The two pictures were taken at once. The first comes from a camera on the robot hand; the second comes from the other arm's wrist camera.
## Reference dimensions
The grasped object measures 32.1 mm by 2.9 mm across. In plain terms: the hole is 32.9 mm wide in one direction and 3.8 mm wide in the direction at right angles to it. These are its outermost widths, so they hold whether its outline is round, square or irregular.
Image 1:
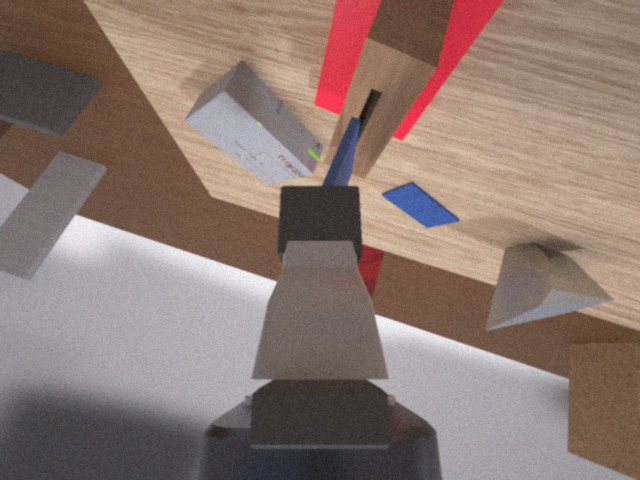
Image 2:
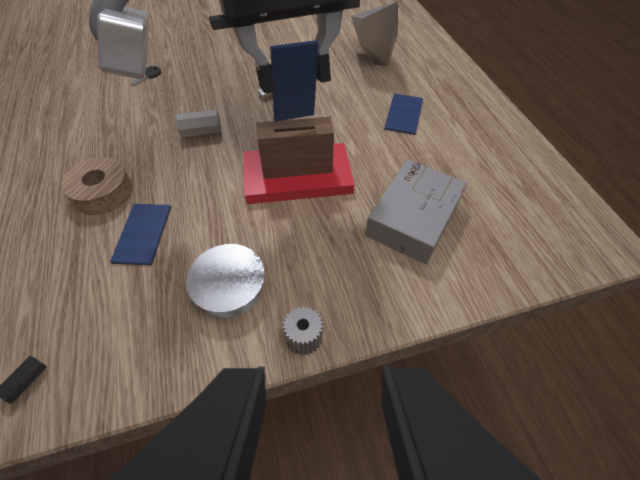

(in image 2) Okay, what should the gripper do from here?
Swing the grasped object's rear end 3° left and 3° farther from the camera, pivoting on its leading end. Twist it 11° clockwise, as seen from its rear end. Then push it straight in.
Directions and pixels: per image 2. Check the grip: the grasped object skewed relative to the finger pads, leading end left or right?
Left
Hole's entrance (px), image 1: (360, 125)
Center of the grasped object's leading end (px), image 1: (351, 150)
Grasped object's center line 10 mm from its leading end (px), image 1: (341, 173)
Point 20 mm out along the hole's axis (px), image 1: (345, 169)
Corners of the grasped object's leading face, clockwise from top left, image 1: (351, 115), (360, 118), (351, 175), (344, 173)
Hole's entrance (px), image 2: (294, 129)
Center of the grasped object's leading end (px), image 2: (294, 117)
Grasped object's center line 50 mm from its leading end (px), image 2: (294, 57)
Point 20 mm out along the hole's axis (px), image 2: (293, 108)
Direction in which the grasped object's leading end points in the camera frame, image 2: [-0.06, 0.54, 0.84]
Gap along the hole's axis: 11 mm
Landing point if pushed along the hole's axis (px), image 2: (294, 129)
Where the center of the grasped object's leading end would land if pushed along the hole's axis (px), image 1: (360, 125)
